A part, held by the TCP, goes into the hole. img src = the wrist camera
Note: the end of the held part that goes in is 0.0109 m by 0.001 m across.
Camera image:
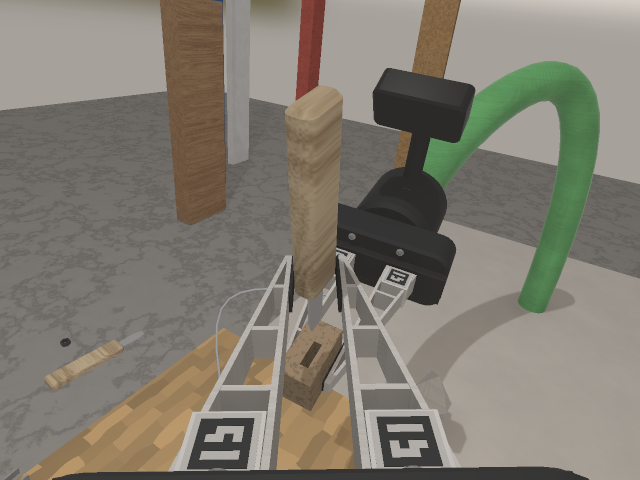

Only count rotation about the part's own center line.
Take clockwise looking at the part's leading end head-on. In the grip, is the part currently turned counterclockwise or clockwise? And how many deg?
31 deg counterclockwise
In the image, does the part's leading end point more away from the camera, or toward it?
Away
